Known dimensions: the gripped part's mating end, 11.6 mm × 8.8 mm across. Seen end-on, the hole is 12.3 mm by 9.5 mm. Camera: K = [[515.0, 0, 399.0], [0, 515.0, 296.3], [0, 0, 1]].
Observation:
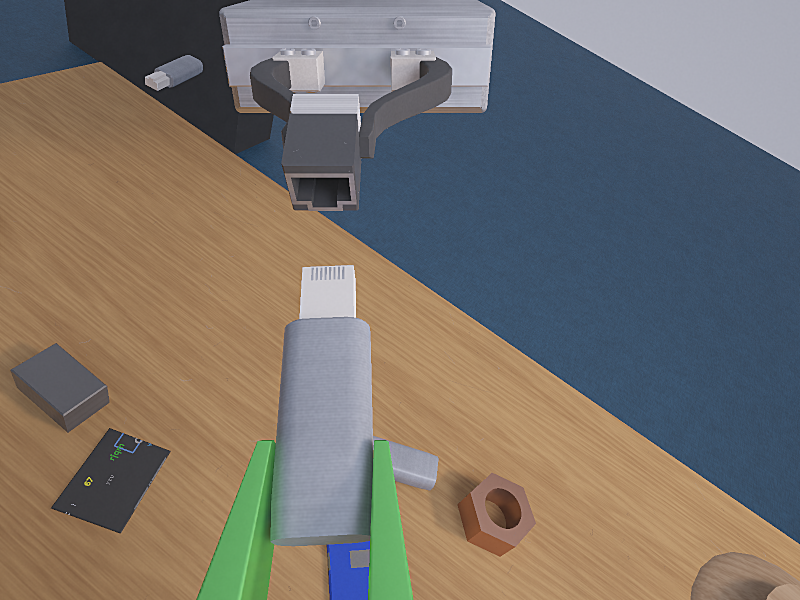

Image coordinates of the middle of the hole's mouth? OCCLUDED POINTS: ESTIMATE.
(321, 189)
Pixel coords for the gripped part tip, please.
(329, 273)
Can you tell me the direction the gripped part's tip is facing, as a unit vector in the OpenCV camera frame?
[-0.05, -0.85, 0.53]
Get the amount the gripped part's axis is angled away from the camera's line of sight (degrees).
55
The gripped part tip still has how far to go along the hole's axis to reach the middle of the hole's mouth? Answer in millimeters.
12 mm
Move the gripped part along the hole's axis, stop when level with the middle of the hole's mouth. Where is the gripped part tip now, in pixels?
(333, 234)
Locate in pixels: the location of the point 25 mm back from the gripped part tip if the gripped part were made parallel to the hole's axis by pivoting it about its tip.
(321, 372)
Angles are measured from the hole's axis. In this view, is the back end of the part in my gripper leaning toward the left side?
No
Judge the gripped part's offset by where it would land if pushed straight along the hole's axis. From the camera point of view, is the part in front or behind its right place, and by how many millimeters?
Behind, 15 mm
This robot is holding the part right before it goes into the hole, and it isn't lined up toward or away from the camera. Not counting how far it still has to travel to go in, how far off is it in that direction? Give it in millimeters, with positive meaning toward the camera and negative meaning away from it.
-15 mm
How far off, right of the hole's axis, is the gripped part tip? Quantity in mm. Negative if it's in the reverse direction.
4
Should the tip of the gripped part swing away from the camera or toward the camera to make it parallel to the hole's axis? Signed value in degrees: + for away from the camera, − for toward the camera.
-1
